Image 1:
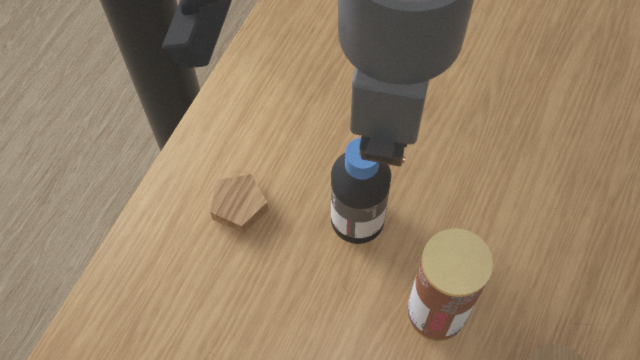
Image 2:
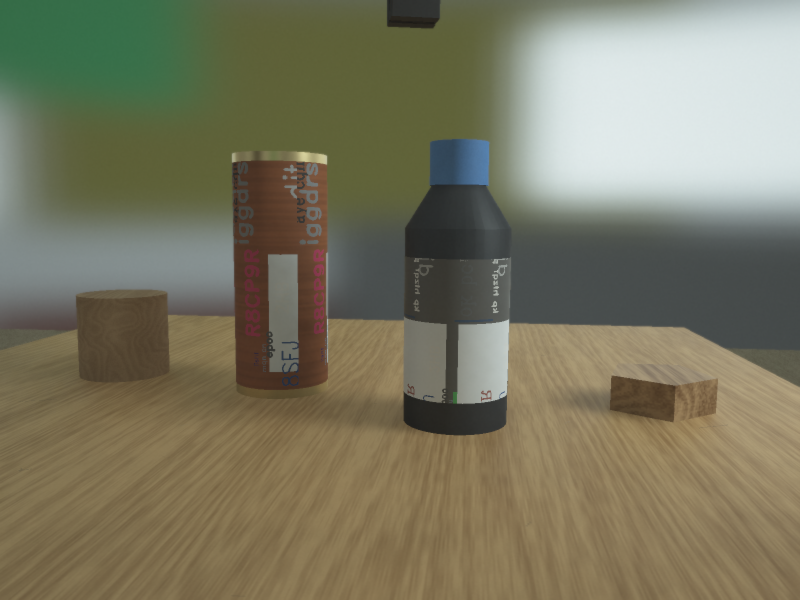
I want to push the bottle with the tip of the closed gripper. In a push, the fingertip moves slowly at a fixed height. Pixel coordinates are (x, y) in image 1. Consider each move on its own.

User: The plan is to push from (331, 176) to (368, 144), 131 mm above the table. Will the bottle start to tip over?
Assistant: Yes

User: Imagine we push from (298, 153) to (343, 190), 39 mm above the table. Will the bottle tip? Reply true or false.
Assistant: false
